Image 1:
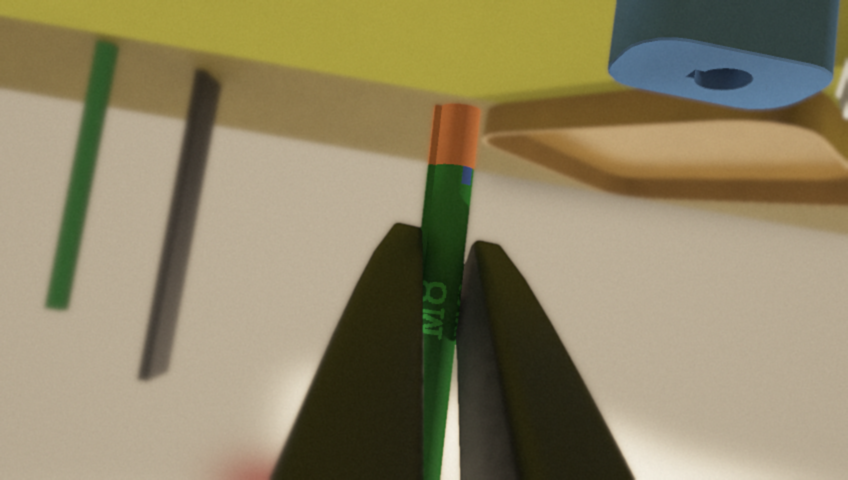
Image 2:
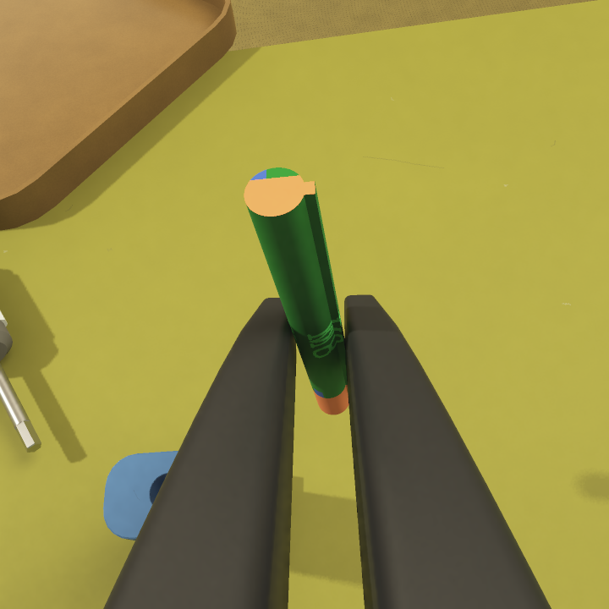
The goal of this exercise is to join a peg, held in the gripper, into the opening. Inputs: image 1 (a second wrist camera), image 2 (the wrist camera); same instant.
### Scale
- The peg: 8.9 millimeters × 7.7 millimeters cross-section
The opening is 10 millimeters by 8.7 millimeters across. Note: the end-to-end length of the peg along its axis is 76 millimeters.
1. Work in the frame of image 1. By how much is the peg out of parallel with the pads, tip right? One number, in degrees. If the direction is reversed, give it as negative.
-5

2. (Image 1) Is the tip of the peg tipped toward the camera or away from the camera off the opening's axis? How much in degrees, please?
Toward, 5°

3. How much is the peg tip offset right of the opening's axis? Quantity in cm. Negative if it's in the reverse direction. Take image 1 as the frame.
-4.41

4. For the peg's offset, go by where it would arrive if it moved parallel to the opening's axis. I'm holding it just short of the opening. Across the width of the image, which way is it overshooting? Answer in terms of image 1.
To the left.

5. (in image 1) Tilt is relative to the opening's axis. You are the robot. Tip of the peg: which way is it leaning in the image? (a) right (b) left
b

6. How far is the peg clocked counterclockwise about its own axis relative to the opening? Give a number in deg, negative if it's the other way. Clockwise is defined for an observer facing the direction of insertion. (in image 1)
-2

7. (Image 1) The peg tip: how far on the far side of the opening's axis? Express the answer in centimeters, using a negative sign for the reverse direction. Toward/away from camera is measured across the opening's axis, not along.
0.47

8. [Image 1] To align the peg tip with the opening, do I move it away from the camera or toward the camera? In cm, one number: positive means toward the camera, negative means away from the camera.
0.47
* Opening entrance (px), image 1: (722, 79)
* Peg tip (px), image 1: (460, 109)
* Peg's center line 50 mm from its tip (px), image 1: (431, 374)
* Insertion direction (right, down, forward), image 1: [0.16, -0.98, 0.12]
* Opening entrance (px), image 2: (167, 492)
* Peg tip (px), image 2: (333, 399)
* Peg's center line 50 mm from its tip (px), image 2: (303, 294)
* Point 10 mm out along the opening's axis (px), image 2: (154, 485)
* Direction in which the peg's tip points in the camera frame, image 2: [0.14, 0.48, 0.87]
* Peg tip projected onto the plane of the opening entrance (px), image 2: (334, 407)
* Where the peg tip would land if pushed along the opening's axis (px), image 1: (466, 73)
